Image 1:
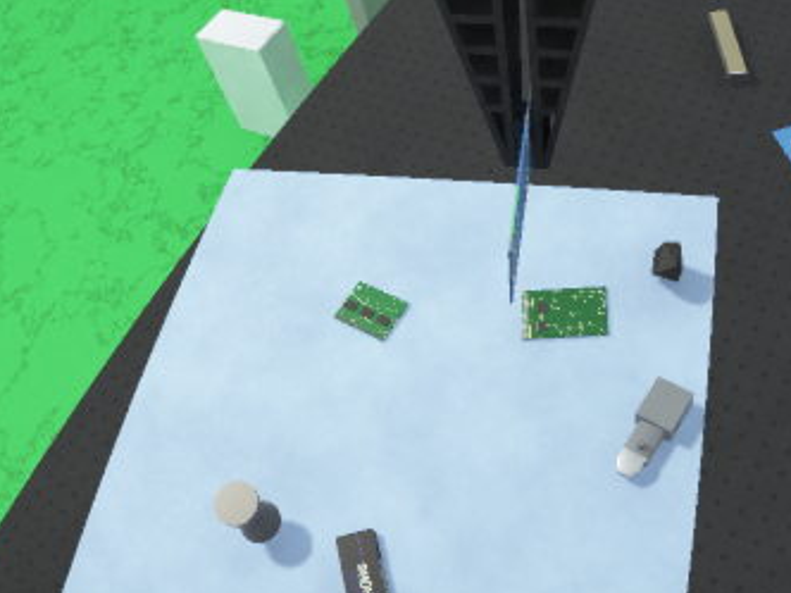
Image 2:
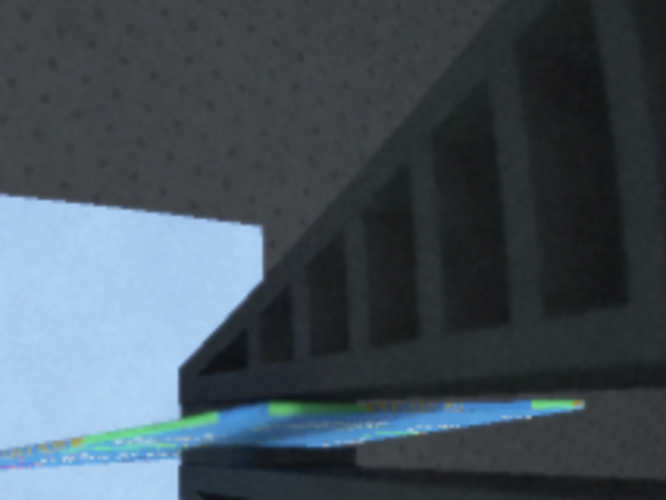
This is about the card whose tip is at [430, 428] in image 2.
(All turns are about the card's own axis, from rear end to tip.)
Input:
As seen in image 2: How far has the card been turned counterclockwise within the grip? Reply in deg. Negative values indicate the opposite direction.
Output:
+7
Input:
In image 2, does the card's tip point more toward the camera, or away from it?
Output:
away
